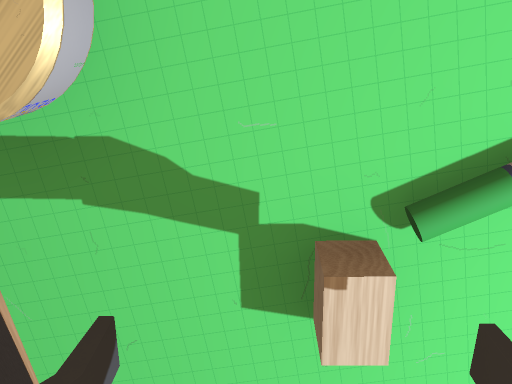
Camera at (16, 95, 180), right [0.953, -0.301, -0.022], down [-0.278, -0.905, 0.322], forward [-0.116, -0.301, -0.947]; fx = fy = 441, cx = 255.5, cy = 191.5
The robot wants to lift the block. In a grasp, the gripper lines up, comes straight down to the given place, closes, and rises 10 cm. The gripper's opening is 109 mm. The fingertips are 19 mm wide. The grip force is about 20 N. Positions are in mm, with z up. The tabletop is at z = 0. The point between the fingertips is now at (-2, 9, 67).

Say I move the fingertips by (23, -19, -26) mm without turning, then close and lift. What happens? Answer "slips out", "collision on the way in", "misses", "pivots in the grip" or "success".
misses
